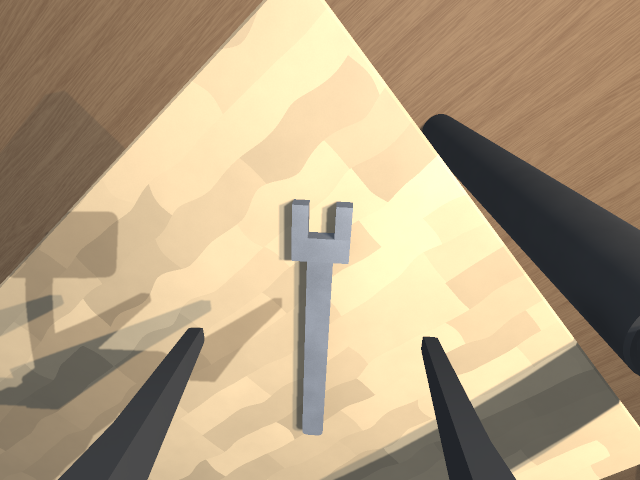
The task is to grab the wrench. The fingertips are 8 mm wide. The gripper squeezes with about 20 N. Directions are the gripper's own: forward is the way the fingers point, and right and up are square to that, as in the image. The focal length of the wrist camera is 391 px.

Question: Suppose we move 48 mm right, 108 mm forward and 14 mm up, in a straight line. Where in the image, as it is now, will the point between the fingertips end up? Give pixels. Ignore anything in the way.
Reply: [398, 214]

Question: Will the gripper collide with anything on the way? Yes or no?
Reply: No

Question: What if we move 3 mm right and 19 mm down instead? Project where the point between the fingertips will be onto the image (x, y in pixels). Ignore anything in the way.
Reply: [319, 372]

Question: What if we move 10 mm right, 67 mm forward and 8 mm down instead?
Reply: [336, 274]

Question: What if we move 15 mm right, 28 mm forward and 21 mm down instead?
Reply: [346, 336]

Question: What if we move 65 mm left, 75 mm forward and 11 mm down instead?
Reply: [214, 266]

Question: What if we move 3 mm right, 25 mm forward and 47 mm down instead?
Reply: [320, 378]

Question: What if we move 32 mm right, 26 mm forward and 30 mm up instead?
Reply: [388, 247]

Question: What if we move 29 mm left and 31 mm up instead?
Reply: [235, 270]

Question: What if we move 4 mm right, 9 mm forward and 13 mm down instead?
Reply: [322, 347]
